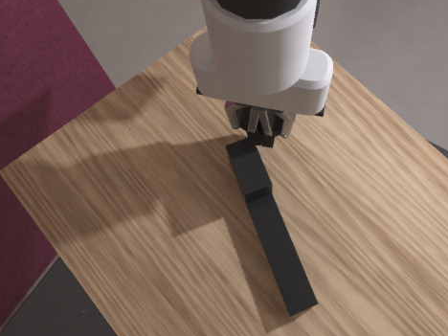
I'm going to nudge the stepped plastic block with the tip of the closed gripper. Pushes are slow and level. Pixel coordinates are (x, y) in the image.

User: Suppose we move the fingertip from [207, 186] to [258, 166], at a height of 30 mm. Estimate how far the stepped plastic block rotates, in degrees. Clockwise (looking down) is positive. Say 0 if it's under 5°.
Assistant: 26
